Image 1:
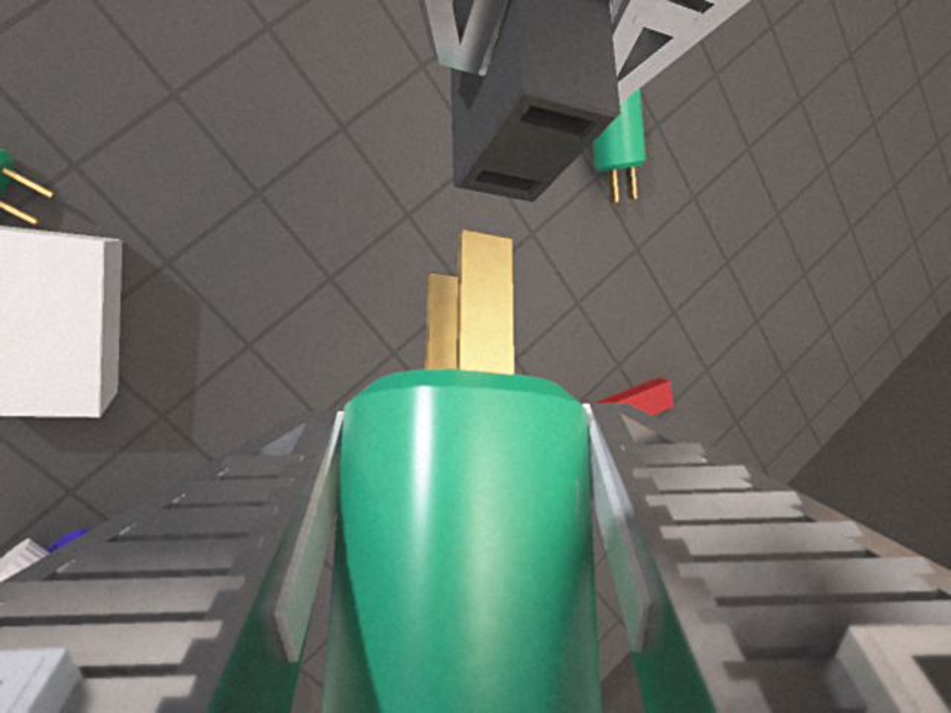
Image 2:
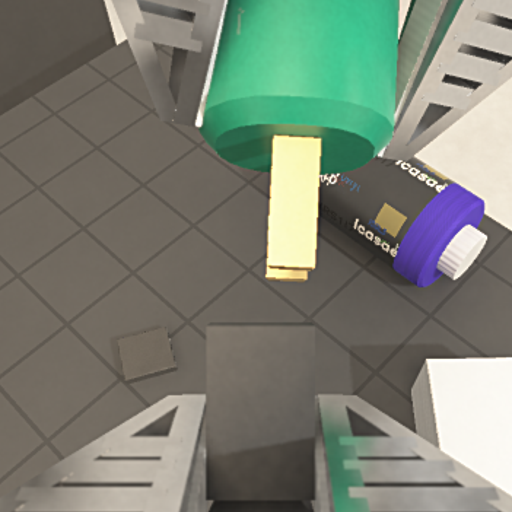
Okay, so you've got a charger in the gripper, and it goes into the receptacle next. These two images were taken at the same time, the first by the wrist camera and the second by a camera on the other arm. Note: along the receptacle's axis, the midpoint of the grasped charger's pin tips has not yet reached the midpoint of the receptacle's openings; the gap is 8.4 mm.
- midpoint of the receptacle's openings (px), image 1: [529, 156]
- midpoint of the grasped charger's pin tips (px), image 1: [467, 257]
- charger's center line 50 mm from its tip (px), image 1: [461, 688]
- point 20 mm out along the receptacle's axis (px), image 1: [538, 317]
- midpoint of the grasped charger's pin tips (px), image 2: [288, 275]
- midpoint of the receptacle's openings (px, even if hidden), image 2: [262, 327]
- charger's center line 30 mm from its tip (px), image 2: [298, 73]
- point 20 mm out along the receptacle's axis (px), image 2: [262, 170]
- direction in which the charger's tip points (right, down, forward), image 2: [-0.05, 1.00, -0.02]
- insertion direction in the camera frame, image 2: [0.00, 1.00, -0.04]
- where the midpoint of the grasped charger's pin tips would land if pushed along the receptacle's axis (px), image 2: [288, 333]
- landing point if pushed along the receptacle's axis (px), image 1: [465, 198]

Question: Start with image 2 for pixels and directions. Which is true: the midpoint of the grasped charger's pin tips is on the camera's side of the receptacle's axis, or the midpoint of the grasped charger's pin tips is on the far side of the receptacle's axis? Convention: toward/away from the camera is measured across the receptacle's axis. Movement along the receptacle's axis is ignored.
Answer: far side

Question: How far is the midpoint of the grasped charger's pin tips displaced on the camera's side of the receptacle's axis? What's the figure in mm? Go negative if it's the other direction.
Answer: -11.7

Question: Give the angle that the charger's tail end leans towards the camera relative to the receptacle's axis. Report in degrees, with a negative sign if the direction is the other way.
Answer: 1

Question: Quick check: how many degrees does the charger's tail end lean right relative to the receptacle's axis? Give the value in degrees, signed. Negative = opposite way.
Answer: 3

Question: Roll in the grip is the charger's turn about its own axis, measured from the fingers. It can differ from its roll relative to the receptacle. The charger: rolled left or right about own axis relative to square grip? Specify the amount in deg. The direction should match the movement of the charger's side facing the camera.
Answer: left, 21°

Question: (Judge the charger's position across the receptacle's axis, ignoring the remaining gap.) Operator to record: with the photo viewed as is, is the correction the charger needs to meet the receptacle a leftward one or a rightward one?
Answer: Leftward

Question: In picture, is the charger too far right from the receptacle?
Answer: Yes

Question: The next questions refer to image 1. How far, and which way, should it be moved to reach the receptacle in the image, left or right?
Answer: 8.2 mm right

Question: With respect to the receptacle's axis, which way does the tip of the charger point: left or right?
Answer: right
